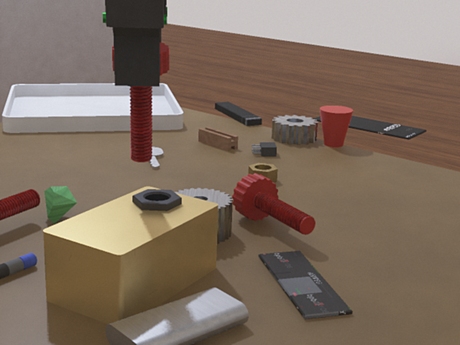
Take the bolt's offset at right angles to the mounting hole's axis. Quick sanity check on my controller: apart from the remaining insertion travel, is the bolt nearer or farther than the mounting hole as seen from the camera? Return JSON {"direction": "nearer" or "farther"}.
{"direction": "farther"}

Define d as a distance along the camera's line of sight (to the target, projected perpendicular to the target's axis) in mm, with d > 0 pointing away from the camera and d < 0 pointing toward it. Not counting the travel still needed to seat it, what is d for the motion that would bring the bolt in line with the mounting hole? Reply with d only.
-7.0

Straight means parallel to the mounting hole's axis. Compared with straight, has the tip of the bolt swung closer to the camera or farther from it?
farther

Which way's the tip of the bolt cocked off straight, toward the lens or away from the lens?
Away

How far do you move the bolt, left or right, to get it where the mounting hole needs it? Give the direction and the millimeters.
8.4 mm right

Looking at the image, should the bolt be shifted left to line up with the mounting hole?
No

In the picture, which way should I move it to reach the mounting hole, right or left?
right
